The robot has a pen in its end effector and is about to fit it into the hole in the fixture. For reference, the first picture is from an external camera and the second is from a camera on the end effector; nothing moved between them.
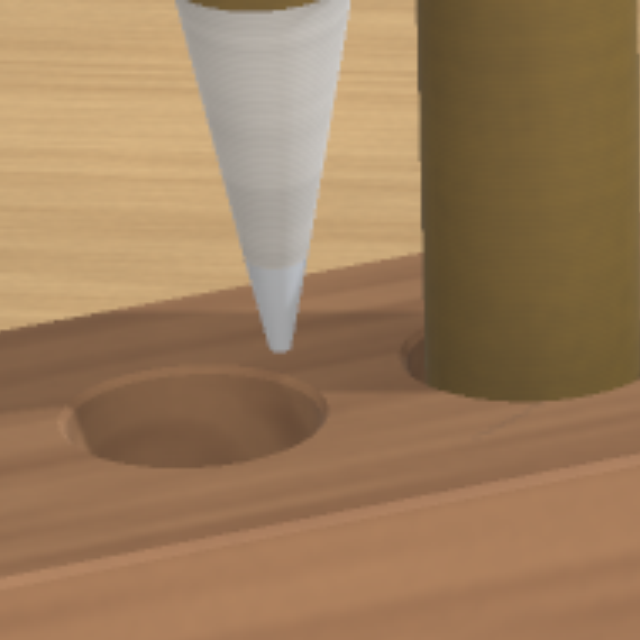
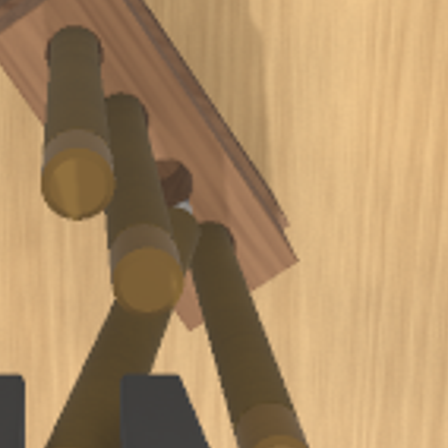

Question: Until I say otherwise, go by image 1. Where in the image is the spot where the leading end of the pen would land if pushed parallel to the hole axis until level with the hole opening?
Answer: (281, 381)
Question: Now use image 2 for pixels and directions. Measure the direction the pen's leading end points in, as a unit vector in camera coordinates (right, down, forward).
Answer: [0.19, -0.34, 0.92]
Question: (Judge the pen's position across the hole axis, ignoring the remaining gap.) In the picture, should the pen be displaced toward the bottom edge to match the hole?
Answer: No
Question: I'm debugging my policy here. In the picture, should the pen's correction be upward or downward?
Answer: Upward
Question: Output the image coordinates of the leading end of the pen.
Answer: (186, 202)
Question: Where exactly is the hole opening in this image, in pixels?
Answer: (165, 186)
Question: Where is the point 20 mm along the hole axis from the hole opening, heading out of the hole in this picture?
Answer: (172, 214)
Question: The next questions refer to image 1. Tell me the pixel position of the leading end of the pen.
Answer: (280, 346)
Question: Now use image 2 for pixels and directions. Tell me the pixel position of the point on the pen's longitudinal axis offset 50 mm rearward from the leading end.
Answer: (147, 296)
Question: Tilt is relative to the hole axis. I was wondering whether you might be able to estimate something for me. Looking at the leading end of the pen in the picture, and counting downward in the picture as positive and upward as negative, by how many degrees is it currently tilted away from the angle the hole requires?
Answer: -2°
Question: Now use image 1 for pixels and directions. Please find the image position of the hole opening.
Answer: (193, 415)
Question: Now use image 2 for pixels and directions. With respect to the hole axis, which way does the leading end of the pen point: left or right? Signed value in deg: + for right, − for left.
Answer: 11
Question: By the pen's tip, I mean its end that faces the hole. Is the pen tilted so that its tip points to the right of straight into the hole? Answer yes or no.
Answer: yes
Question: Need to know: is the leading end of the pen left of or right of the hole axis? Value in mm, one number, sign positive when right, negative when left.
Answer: 3.9
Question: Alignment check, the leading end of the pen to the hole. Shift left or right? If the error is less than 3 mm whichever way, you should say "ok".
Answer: left
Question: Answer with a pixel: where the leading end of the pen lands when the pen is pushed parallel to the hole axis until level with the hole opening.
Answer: (186, 200)
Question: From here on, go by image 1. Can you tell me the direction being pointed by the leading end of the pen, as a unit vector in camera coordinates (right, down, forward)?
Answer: [0.09, 0.76, 0.64]
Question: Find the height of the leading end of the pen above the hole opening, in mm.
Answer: 1.4 mm
